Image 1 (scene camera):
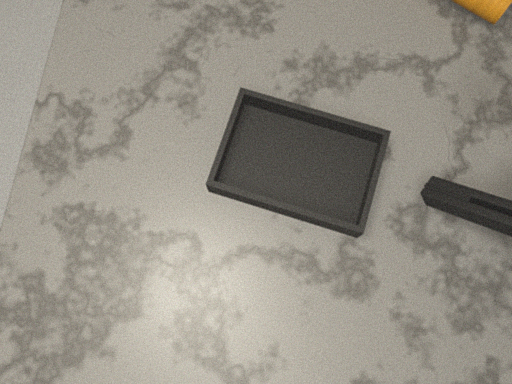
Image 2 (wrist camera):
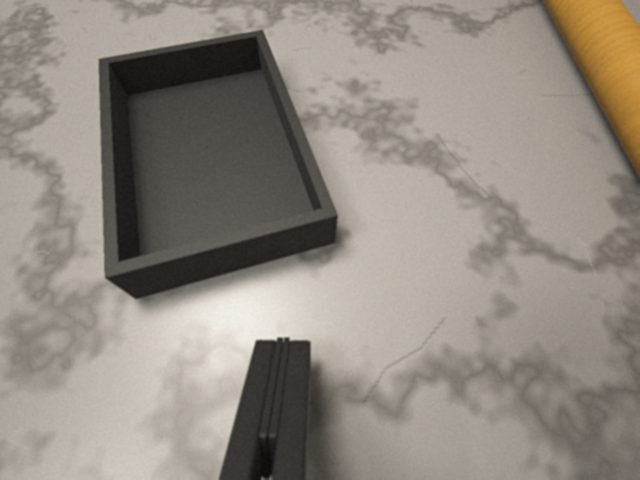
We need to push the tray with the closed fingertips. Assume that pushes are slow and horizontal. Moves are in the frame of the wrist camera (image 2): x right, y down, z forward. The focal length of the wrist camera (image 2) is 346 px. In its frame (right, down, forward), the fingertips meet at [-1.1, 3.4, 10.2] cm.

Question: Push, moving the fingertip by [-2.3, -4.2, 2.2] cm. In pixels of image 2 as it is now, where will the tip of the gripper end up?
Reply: [227, 218]

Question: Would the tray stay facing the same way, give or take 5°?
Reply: Yes

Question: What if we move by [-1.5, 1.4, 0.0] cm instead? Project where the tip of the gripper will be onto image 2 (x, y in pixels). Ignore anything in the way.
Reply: [234, 402]

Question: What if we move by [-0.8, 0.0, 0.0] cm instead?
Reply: [257, 356]

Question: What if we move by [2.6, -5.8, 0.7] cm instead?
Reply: [367, 164]

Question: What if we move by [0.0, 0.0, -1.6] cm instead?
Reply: [277, 377]

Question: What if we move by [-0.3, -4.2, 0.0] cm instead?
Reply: [272, 213]

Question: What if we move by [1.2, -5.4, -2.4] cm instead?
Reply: [328, 149]
